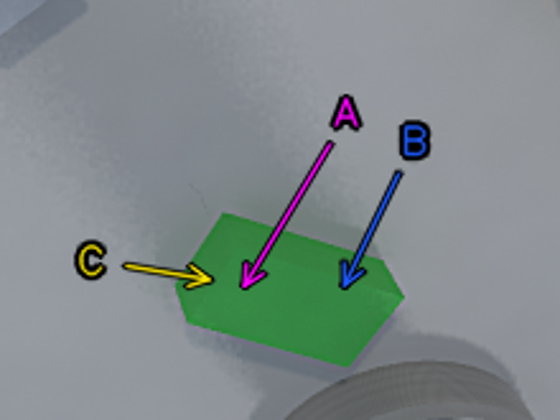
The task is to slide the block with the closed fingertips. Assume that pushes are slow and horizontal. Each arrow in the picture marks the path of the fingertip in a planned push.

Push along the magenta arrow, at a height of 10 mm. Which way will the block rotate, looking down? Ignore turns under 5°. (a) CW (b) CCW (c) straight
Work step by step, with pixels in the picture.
The push goes from [330, 143] to [244, 285].
In the picture, it goes mostly down.
The center of mass is at [286, 291]. Projected to the push's height, it's at [288, 295].
The push's line passes left of the center of mass.
Pushing down, left of the center of mass, turns it counterclockwise.
Answer: b
